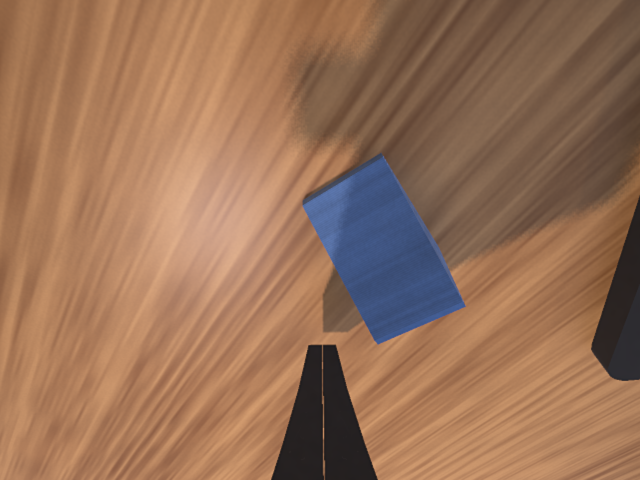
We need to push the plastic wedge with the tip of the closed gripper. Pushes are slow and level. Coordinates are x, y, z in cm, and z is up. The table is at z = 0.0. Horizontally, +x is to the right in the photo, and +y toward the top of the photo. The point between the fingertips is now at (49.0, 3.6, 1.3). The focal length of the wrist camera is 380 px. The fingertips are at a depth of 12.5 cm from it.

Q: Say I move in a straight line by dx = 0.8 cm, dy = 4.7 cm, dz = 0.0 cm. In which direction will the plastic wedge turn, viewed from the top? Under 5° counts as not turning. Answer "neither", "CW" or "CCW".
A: CW
